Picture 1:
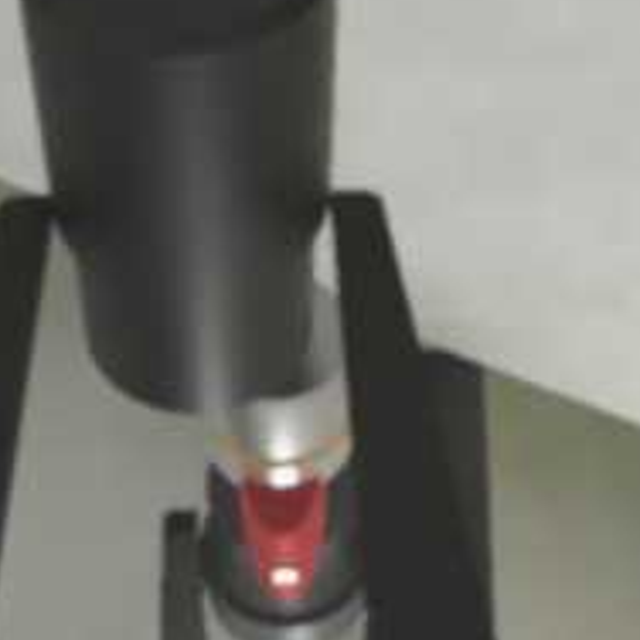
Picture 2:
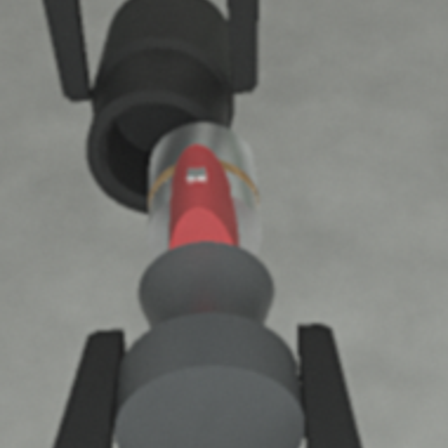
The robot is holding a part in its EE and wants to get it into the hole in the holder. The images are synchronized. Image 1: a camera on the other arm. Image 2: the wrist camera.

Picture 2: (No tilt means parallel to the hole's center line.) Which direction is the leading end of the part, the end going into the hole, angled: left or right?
left
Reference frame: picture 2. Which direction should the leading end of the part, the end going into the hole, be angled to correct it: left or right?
right
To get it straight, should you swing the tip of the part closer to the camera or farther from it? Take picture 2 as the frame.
farther
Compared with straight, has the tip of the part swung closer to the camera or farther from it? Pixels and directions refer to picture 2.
closer
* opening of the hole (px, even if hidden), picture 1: (199, 320)
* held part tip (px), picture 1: (274, 332)
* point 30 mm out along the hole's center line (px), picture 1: (207, 465)
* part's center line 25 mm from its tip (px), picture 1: (280, 438)
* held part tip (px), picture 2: (202, 165)
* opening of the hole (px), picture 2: (156, 155)
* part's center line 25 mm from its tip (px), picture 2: (205, 248)
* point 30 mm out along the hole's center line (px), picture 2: (145, 242)
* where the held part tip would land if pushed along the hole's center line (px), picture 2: (203, 156)
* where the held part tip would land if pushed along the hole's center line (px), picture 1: (274, 313)
